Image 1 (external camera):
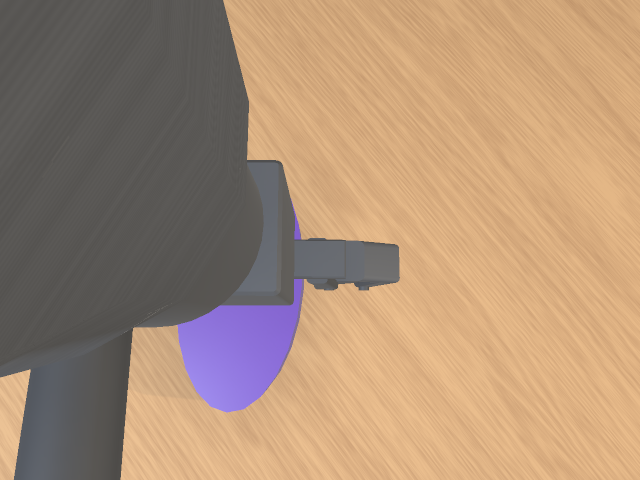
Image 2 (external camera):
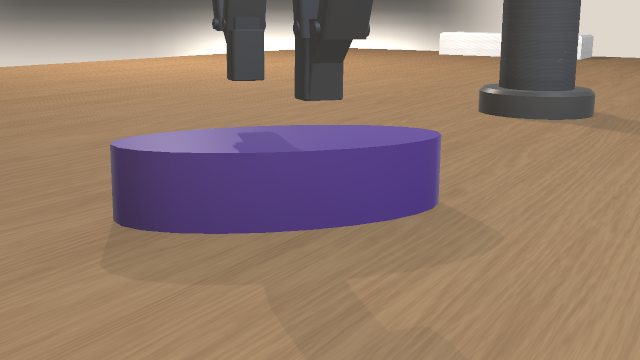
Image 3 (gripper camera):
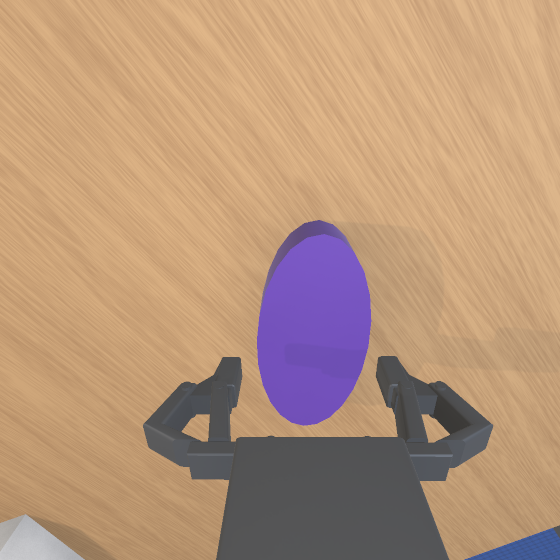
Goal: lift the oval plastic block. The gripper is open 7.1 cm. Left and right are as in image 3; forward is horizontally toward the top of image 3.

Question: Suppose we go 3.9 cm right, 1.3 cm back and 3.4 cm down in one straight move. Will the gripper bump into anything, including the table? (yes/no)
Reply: yes
